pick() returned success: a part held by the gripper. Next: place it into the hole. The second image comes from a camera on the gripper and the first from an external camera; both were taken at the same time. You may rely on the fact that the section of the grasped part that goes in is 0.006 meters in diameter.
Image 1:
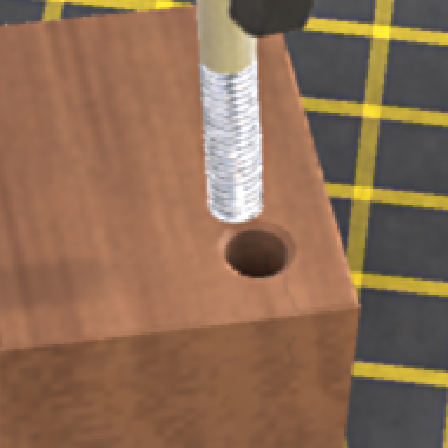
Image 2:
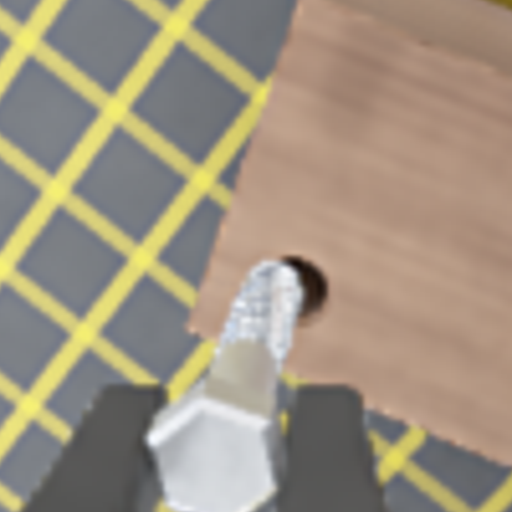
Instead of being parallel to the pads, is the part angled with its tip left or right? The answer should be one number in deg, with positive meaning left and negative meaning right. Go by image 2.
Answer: 0

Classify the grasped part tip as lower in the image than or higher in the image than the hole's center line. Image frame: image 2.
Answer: higher

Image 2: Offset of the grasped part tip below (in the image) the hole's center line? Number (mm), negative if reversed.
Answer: -3.1

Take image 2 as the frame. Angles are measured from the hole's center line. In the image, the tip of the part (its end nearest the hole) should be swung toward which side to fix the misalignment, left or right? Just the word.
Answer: right
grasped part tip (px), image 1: (236, 205)
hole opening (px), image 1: (257, 249)
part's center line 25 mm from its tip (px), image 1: (225, 20)
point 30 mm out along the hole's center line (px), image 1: (273, 56)
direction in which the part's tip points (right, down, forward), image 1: [0.05, 0.69, 0.72]
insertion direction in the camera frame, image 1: [-0.04, 0.59, 0.81]
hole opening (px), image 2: (293, 290)
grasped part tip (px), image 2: (272, 290)
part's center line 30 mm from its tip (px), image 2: (230, 415)
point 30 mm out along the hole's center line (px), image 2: (204, 408)
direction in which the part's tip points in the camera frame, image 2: [0.00, -0.29, 0.96]
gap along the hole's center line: 8.6 mm
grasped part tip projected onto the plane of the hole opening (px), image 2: (294, 262)
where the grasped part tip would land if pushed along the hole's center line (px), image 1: (232, 258)
